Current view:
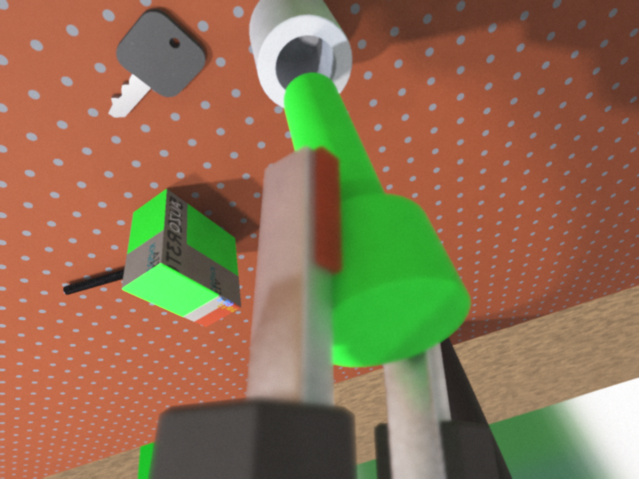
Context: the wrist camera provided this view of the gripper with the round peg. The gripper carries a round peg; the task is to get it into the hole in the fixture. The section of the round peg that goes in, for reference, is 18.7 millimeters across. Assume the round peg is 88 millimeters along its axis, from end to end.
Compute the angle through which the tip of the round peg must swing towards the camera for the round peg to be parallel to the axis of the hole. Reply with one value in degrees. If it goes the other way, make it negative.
+1
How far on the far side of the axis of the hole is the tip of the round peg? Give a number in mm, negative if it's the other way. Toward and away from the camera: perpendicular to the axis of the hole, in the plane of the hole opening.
+1.9
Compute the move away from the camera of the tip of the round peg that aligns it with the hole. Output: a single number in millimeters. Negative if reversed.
-1.9
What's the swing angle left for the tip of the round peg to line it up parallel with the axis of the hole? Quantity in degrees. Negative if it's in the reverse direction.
+1
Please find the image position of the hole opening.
x=306, y=67
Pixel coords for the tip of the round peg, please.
x=311, y=100
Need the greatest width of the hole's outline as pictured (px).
64 px
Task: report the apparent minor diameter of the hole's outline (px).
59 px
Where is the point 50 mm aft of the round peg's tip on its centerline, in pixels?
x=345, y=198
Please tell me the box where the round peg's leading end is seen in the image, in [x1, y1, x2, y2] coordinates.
[283, 72, 338, 125]
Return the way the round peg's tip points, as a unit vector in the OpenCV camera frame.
[-0.19, -0.73, 0.66]
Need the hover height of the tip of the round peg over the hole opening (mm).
18.0 mm
